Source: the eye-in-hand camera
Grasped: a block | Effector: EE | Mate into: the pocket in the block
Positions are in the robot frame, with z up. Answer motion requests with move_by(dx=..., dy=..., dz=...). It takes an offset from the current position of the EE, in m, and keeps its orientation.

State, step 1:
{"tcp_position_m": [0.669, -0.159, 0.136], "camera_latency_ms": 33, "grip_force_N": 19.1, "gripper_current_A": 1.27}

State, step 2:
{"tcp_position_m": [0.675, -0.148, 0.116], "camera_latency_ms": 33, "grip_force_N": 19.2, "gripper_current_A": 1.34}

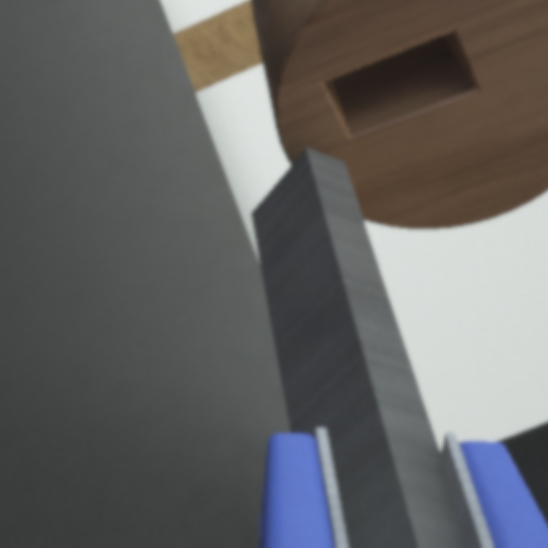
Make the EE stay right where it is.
move_by(dx=0.000, dy=0.000, dz=0.000)
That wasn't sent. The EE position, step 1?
[0.669, -0.159, 0.136]
